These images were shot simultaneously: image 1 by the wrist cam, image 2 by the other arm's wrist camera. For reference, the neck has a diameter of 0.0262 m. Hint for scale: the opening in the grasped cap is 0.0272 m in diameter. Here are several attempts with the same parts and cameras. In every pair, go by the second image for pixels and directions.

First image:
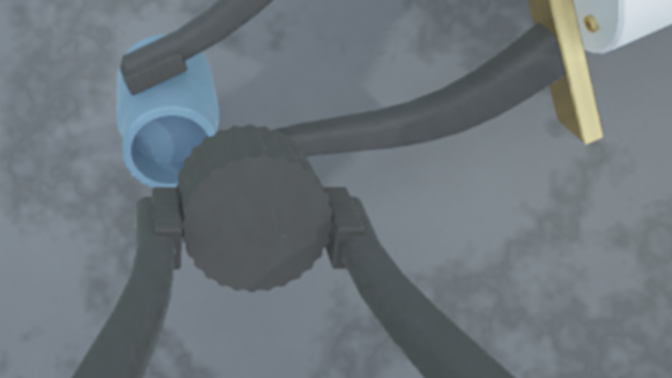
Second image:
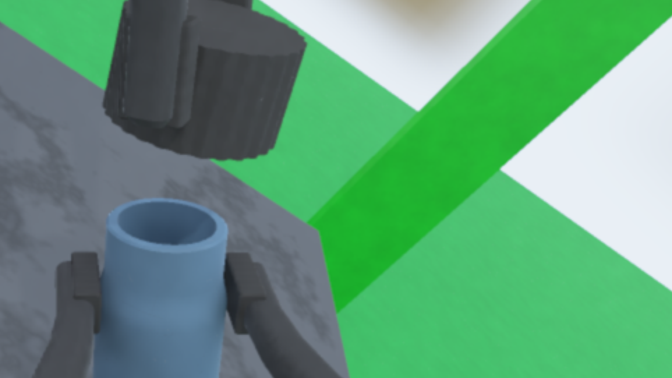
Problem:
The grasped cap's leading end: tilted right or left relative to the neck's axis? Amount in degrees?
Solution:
9 degrees left
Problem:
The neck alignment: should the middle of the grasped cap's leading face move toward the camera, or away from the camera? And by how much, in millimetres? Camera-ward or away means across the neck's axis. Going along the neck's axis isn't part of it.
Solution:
16.9 mm away
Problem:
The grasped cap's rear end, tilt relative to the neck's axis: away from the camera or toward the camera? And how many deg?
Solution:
3 degrees toward
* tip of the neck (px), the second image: (166, 222)
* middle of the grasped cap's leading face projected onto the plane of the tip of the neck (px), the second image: (176, 260)

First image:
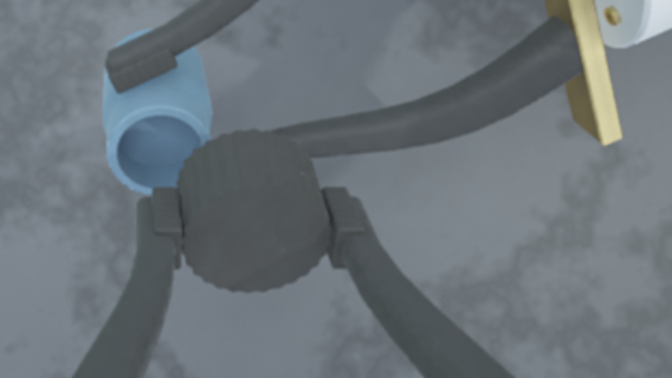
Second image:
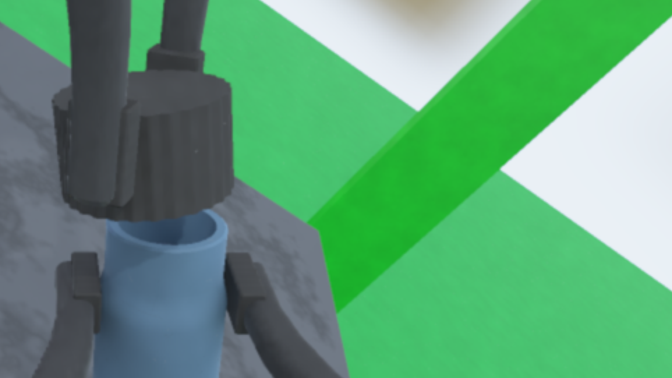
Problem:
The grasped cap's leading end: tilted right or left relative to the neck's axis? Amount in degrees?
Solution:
7 degrees right
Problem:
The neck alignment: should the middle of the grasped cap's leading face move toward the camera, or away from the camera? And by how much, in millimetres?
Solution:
18.7 mm away
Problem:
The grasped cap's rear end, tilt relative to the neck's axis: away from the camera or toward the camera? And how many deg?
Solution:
2 degrees away
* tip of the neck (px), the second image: (166, 222)
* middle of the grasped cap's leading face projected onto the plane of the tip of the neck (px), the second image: (142, 261)

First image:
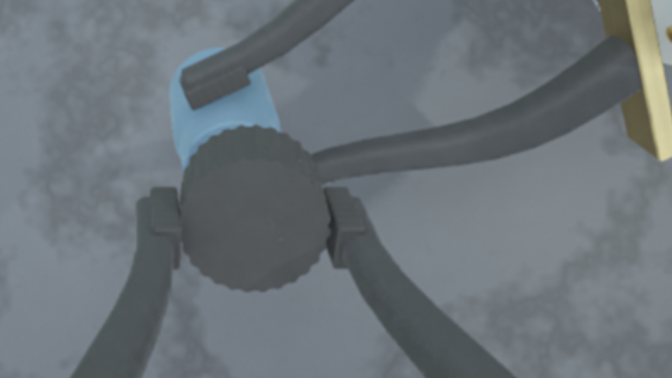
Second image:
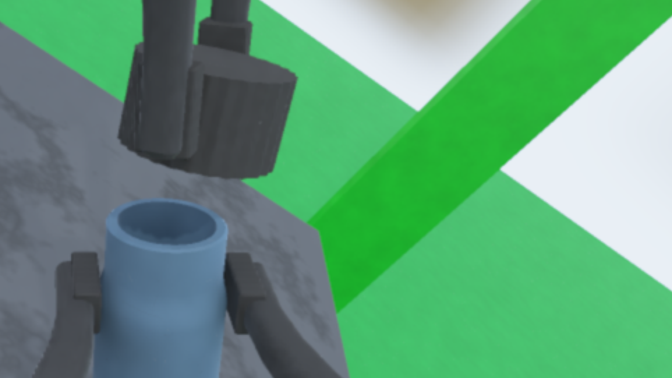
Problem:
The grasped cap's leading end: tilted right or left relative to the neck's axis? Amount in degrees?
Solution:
7 degrees left
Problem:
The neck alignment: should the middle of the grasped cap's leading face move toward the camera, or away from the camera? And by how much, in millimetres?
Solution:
2.7 mm away
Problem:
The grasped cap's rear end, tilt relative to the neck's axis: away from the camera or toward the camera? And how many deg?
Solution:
4 degrees away
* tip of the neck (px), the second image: (166, 222)
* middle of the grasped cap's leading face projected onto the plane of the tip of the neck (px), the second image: (188, 229)

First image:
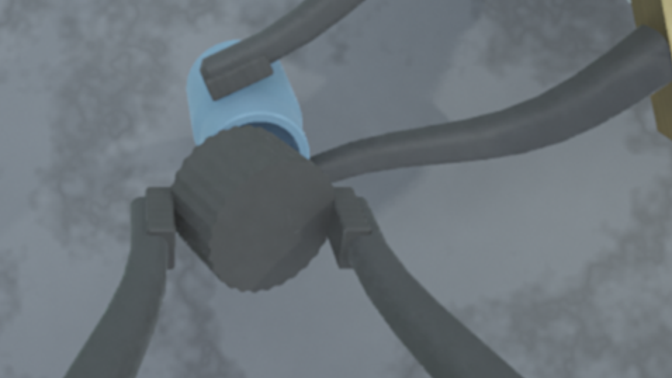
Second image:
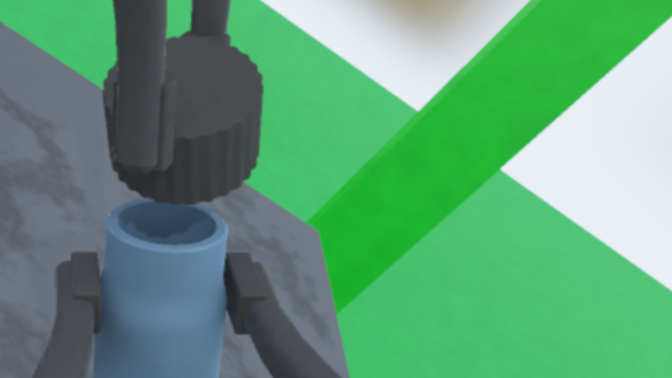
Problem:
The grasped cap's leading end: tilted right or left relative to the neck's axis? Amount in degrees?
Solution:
5 degrees right
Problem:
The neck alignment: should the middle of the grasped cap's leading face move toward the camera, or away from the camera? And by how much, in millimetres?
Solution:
7.9 mm toward
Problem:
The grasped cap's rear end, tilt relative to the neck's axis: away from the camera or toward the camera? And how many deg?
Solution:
24 degrees toward
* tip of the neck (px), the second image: (166, 222)
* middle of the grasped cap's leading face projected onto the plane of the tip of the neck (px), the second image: (178, 207)

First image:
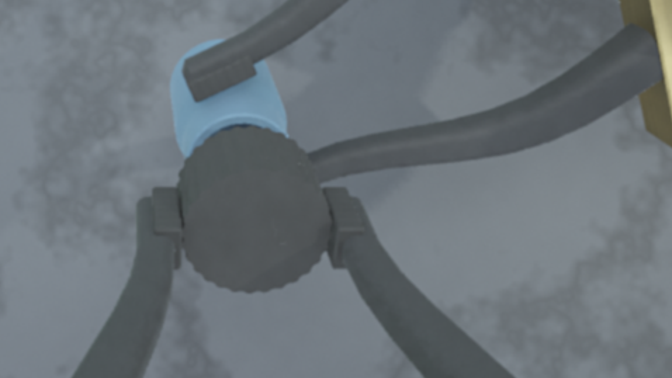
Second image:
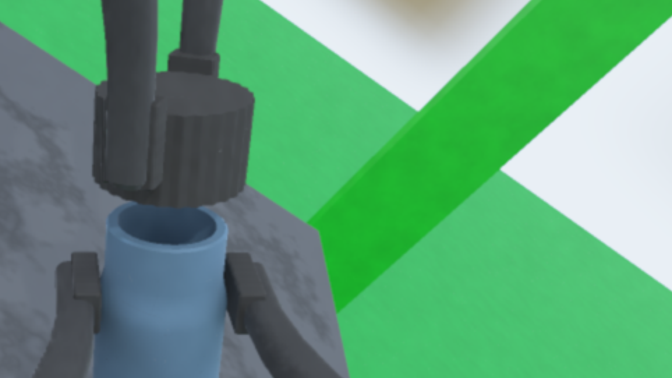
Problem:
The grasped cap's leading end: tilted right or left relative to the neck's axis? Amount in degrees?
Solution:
0 degrees
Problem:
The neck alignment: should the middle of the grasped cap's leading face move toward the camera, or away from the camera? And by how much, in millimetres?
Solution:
0.1 mm toward
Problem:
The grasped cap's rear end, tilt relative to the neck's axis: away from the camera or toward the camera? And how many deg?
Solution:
1 degree away
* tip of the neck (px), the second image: (166, 222)
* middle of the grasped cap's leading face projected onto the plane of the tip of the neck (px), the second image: (164, 221)
